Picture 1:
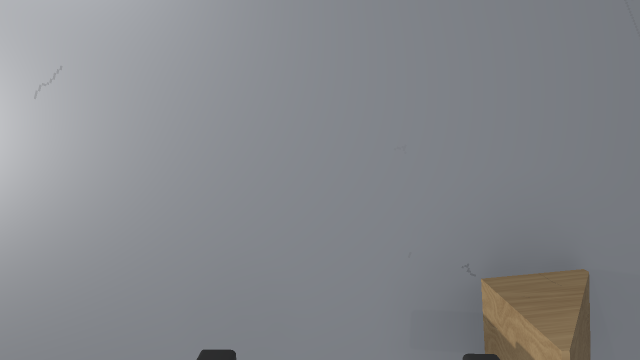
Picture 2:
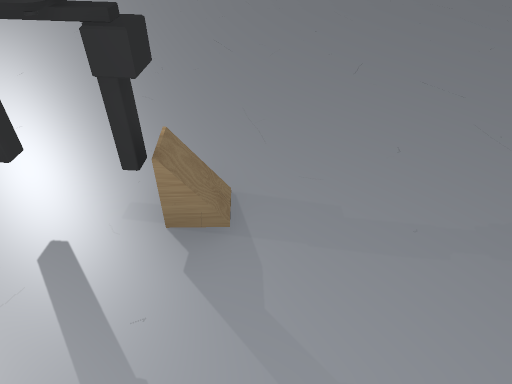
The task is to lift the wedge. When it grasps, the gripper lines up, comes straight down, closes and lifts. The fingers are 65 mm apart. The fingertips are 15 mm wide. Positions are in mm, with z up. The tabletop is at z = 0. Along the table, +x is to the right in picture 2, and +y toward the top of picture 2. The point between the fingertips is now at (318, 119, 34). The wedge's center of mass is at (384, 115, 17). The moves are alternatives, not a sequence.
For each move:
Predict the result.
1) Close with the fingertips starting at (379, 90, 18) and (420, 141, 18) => It slips out as the fingers close.
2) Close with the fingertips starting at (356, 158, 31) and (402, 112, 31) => It slips out as the fingers close.
